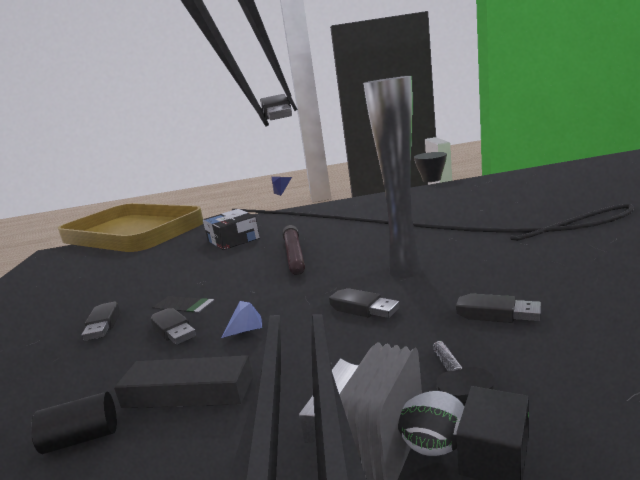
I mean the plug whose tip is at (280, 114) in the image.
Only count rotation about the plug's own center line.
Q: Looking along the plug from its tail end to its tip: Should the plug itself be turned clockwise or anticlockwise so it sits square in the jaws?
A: clockwise

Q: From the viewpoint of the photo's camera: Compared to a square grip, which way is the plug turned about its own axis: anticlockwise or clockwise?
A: clockwise

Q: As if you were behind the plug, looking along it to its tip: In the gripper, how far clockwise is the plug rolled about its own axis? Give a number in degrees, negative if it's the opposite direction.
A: -17
